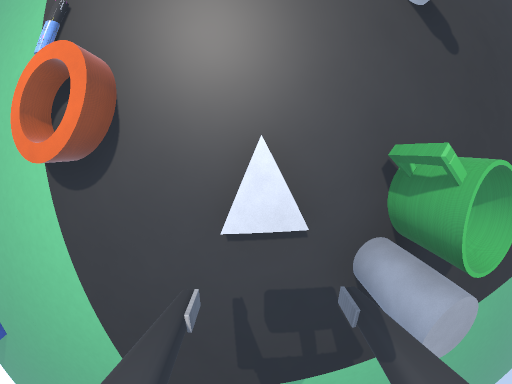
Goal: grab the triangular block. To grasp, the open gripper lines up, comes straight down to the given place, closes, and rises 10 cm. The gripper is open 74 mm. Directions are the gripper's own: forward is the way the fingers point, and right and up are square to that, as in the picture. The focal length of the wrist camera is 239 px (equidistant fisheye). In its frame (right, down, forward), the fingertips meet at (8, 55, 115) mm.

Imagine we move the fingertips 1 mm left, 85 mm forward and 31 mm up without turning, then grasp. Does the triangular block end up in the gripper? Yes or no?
Yes
